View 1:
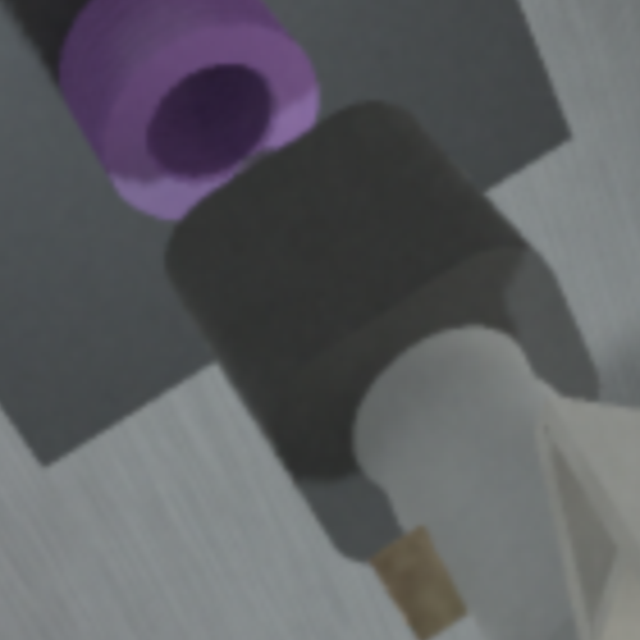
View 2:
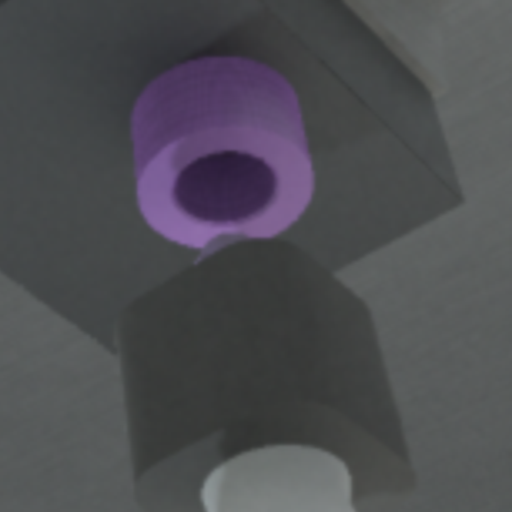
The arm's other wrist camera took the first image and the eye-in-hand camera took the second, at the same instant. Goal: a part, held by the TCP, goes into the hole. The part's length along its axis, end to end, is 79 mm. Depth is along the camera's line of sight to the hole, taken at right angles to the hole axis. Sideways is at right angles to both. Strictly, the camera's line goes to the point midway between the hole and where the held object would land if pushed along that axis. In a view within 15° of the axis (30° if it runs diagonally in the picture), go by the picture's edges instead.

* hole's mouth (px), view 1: (212, 124)
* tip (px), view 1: (264, 177)
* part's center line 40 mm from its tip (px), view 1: (481, 460)
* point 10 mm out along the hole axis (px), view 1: (254, 184)
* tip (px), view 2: (229, 250)
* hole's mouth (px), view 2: (225, 190)
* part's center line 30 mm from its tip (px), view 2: (269, 457)
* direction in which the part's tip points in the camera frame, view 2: [-0.05, -0.68, 0.73]
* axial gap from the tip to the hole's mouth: 8.4 mm
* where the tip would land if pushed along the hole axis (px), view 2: (221, 200)
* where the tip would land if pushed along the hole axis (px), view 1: (229, 127)

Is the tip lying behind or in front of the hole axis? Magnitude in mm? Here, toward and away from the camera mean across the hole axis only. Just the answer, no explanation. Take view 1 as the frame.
behind, 1.6 mm

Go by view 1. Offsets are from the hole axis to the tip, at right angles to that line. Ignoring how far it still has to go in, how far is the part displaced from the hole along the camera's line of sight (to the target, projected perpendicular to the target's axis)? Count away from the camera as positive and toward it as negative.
+1.6 mm

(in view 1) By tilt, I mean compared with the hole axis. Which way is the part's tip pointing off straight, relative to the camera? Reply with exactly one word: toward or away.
away

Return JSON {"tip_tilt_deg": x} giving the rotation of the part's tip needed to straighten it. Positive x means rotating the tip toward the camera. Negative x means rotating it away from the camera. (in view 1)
{"tip_tilt_deg": 2}

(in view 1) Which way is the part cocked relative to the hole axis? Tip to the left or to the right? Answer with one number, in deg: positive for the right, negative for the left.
-1

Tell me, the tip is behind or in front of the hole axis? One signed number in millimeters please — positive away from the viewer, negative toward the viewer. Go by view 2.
1.8

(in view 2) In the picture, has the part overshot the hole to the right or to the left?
It has overshot to the left.

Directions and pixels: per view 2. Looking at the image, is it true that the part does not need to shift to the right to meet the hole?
No
